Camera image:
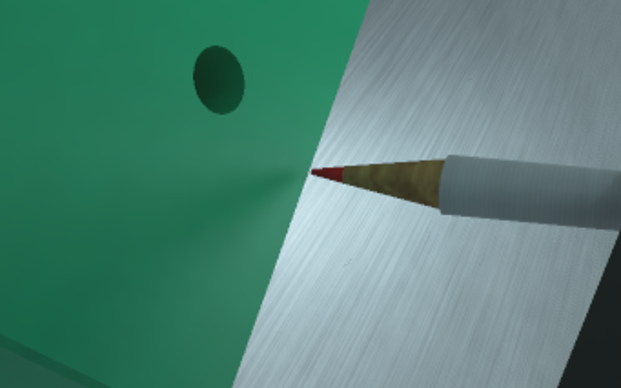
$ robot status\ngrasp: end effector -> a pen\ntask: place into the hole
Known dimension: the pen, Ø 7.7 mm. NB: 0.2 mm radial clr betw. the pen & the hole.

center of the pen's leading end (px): (312, 171)
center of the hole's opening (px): (220, 79)
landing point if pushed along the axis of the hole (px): (304, 172)
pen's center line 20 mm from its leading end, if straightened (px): (450, 151)
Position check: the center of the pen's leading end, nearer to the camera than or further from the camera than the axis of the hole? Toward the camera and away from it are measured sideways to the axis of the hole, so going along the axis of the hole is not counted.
further
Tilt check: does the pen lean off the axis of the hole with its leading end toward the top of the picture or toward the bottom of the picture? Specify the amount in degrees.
14° up
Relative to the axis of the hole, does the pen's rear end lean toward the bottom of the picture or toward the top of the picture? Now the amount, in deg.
14° down
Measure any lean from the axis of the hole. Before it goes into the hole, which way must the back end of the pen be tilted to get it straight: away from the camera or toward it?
The back end must be tilted 13° toward the camera.
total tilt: 19°
